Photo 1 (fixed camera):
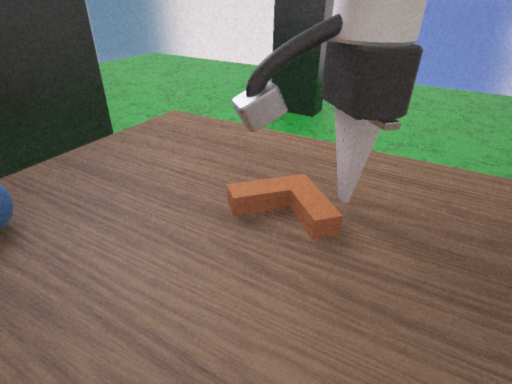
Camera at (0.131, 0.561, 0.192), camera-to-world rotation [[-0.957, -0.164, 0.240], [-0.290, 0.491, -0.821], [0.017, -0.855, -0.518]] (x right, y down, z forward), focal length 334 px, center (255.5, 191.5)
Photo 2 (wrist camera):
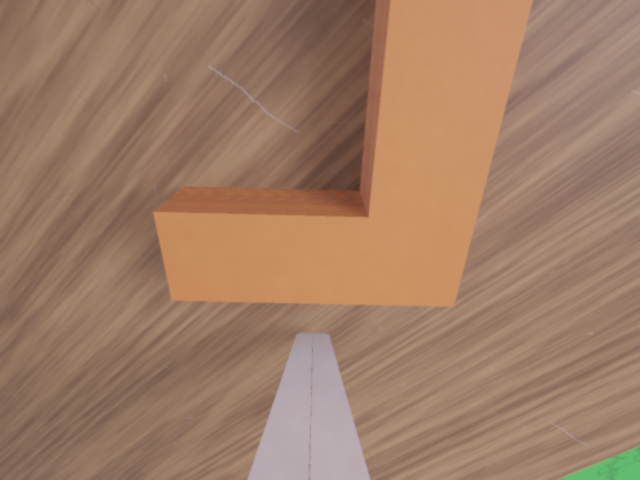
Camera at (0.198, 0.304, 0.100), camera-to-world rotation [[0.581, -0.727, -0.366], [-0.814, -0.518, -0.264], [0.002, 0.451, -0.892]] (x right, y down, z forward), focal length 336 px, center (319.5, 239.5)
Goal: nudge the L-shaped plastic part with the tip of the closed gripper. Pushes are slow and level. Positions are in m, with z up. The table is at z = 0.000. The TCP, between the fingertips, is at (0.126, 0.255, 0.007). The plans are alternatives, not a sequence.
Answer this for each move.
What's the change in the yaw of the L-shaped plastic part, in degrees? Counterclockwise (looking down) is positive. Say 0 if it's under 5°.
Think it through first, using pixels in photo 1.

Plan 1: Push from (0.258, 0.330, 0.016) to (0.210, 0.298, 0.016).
Center of mass: (286, 200)
Path: (193, 209) to (253, 200)
The line of the push goes through the center of mass.
That leaves almost no lever to turn it.
Answer: 0

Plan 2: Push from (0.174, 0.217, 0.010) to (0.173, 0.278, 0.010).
Center of mass: (286, 200)
Path: (303, 174) to (294, 202)
Looking along the push, its line passes 0.008 m left of the center of mass.
Pushing on the left turns it clockwise.
Answer: -26

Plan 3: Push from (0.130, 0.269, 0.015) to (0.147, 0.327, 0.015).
Center of mass: (286, 200)
Path: (339, 200) to (313, 231)
Looking along the push, its line passes 0.046 m left of the center of mass.
Pushing on the left turns it clockwise.
Answer: -28

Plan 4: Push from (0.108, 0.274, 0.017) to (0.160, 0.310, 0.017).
Center of mass: (286, 200)
Path: (362, 205) to (301, 216)
Looking along the push, its line passes 0.038 m left of the center of mass.
Pushing on the left turns it clockwise.
Answer: -28

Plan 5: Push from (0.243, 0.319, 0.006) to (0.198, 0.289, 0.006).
Center of mass: (286, 200)
Path: (214, 214) to (267, 206)
Looking along the push, its line passes 0.001 m left of the center of mass.
That leaves almost no lever to turn it.
Answer: 0

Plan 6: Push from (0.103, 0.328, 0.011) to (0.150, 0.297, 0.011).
Center of mass: (286, 200)
Path: (365, 245) to (314, 214)
Looking along the push, its line passes 0.001 m right of the center of mass.
That leaves almost no lever to turn it.
Answer: 0
